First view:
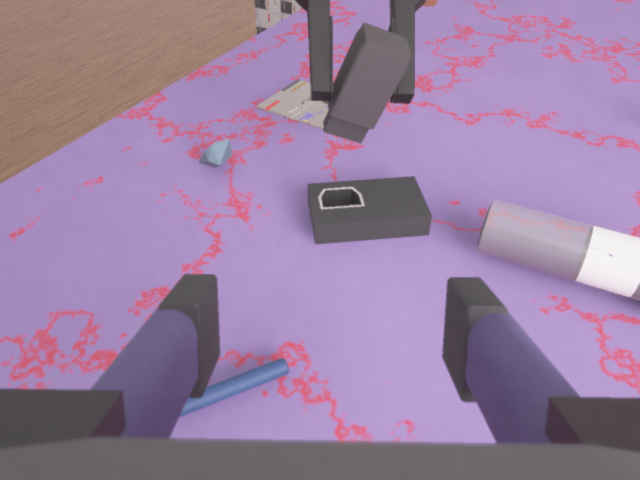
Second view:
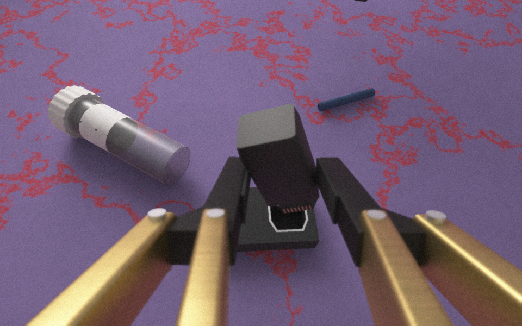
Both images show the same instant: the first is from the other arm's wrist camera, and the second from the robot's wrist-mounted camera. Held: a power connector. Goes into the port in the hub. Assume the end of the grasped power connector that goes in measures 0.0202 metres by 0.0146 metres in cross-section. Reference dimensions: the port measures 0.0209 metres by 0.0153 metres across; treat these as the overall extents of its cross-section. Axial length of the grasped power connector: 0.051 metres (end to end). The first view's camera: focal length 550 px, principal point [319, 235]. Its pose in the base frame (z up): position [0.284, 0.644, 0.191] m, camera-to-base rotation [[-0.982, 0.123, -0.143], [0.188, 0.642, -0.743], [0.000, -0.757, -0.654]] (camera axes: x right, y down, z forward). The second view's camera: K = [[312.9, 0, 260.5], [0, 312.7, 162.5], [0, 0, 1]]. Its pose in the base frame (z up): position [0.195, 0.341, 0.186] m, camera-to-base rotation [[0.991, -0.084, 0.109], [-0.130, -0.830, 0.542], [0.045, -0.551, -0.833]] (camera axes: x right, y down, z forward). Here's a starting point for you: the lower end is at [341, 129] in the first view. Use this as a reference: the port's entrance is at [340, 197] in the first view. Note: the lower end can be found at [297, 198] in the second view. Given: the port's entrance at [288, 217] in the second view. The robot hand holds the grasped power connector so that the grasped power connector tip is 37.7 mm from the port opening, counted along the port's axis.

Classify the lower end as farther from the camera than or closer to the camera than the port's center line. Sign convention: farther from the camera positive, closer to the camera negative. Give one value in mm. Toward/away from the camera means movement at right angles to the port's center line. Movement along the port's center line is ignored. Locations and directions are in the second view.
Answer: -6
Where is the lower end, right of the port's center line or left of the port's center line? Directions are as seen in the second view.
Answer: Right
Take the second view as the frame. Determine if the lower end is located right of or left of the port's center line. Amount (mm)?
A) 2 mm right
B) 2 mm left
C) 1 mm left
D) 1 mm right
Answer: A
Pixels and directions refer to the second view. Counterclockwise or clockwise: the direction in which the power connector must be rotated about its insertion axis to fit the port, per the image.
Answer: counterclockwise
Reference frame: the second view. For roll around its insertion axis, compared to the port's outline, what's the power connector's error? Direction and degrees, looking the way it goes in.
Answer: Clockwise 4°
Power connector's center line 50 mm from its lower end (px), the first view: [385, 41]
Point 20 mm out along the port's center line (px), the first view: [341, 166]
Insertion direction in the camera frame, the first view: [0.00, 0.76, 0.65]
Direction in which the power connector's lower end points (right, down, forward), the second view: [0.32, 0.60, 0.73]
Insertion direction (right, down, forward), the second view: [-0.05, 0.55, 0.83]
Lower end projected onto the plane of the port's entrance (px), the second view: [288, 227]
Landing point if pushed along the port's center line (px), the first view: [339, 190]
